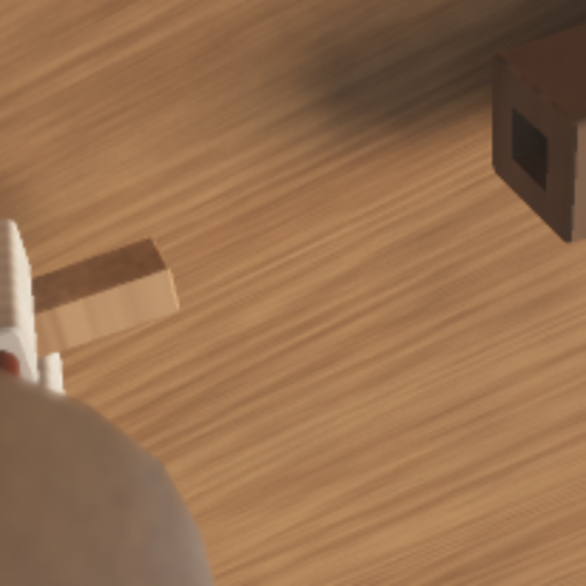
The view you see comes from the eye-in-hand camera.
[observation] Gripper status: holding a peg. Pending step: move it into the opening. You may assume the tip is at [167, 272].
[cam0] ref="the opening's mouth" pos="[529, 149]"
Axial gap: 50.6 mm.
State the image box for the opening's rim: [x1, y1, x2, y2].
[512, 106, 548, 192]
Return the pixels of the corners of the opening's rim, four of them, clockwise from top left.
[512, 106], [548, 138], [546, 192], [512, 159]
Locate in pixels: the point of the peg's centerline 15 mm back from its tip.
[63, 308]
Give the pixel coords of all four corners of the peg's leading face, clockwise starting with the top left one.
[155, 240], [170, 268], [178, 305], [164, 276]
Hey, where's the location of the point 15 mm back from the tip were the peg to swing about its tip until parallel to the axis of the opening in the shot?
[63, 308]
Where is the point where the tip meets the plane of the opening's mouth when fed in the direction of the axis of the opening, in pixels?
[527, 148]
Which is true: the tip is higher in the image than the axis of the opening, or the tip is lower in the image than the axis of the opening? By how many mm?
Higher, 0.1 mm
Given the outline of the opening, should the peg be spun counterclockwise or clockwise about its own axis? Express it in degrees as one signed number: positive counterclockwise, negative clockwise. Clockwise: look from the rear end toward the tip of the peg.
0
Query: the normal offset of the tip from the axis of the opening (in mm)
0.4 mm
